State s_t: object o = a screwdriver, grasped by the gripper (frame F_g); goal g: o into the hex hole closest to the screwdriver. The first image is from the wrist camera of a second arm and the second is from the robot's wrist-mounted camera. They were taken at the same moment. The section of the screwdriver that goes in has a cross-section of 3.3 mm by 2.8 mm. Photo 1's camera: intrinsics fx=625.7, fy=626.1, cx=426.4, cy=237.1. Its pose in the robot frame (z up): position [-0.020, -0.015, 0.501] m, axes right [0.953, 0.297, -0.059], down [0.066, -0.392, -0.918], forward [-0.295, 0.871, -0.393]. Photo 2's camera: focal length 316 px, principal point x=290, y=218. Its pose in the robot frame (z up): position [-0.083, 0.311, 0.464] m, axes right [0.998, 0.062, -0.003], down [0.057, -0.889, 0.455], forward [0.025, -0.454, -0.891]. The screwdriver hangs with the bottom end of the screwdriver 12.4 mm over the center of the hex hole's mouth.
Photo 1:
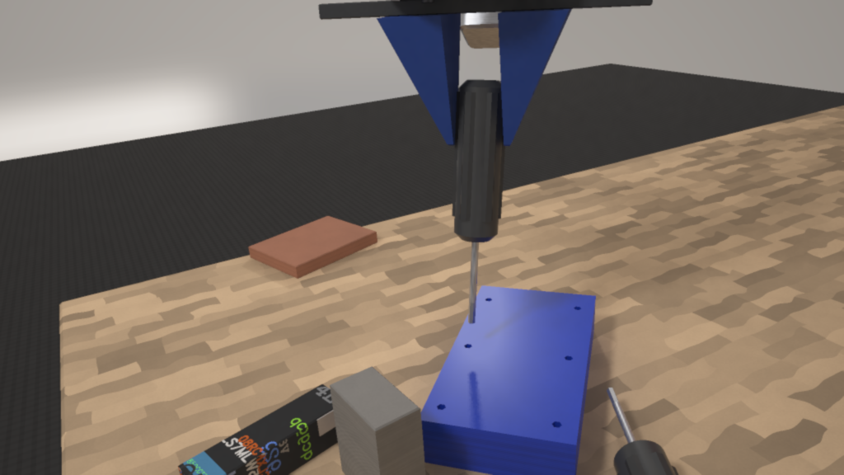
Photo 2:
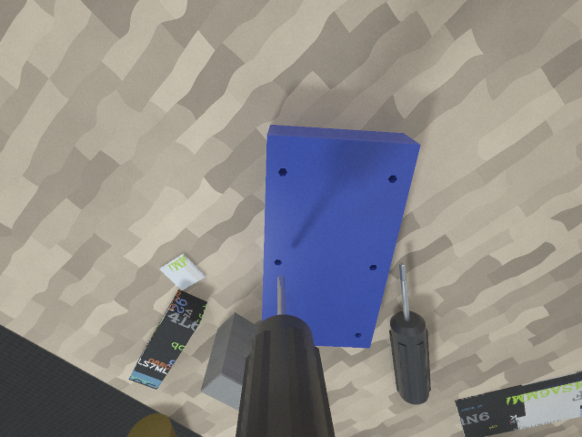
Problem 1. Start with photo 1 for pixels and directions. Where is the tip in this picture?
x=471, y=322

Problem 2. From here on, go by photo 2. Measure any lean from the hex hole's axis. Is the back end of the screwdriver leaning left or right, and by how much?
Right, 2°

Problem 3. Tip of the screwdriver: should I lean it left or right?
Right.

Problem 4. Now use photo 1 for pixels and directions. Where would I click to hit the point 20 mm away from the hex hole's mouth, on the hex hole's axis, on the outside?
x=466, y=308

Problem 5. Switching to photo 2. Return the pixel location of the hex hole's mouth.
x=278, y=262

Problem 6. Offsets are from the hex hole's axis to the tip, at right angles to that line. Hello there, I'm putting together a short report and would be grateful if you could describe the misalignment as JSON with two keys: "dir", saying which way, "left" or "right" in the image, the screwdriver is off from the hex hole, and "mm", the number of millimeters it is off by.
{"dir": "right", "mm": 1.8}

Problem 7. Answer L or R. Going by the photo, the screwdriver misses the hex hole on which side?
R

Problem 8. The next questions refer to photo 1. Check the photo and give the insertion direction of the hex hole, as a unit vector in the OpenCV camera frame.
[0.06, 0.92, 0.39]

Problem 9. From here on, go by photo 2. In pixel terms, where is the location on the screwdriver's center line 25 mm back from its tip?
x=281, y=310

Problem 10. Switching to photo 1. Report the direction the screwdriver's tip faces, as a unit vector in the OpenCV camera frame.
[-0.03, 0.97, 0.24]

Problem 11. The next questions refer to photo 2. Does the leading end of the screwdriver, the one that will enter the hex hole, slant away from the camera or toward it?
away

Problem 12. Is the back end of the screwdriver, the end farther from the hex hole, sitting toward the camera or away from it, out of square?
Toward the camera

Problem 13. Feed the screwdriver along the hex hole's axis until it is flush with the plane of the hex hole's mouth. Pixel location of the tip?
x=282, y=261

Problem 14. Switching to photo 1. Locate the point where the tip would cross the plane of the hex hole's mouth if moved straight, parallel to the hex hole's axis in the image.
x=472, y=345

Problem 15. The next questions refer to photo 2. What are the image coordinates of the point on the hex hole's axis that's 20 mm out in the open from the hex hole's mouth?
x=276, y=290

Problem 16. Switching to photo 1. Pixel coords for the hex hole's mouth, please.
x=468, y=346

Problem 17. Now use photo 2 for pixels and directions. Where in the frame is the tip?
x=281, y=278

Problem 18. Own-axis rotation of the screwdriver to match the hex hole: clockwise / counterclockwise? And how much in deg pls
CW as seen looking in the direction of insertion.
Unclear from this view: probably between 15° clockwise and 26° counterclockwise. I'd look again from closer, or from another side.

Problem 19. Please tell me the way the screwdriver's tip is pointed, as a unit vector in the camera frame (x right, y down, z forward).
[-0.04, -0.29, 0.96]

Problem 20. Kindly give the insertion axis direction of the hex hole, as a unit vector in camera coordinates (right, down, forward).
[0.00, -0.45, 0.89]

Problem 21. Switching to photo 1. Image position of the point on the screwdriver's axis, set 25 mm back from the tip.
x=474, y=270

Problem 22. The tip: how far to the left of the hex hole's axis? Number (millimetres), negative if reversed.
-1.9
